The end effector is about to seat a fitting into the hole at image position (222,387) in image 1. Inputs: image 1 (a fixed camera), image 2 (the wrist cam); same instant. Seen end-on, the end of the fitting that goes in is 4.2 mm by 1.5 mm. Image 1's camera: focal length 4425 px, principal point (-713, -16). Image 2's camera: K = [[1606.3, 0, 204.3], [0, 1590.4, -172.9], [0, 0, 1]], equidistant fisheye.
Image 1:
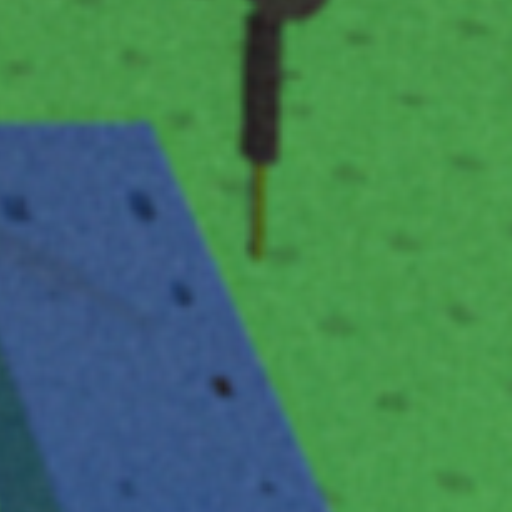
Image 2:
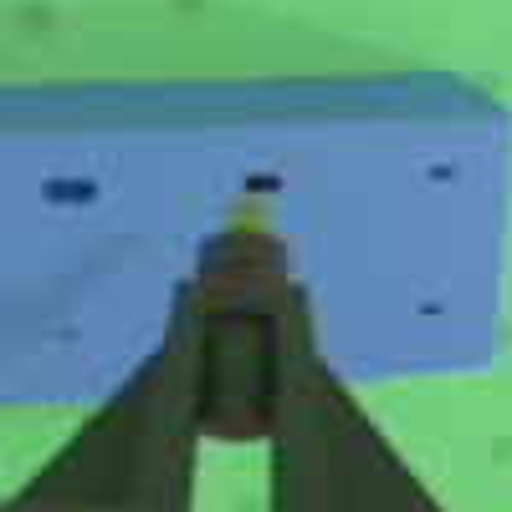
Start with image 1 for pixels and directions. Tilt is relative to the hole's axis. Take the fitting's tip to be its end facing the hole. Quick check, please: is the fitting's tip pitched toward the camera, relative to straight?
Yes
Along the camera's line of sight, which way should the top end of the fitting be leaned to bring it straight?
Toward the camera
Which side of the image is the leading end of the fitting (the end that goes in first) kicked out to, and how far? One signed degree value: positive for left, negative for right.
-7°
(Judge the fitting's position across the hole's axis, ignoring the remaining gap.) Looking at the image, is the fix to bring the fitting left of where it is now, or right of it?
The fix is to bring it left.
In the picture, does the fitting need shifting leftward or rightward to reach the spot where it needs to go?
It needs shifting leftward.
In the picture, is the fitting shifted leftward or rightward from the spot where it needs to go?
It's shifted rightward.
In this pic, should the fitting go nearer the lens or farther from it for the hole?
Nearer
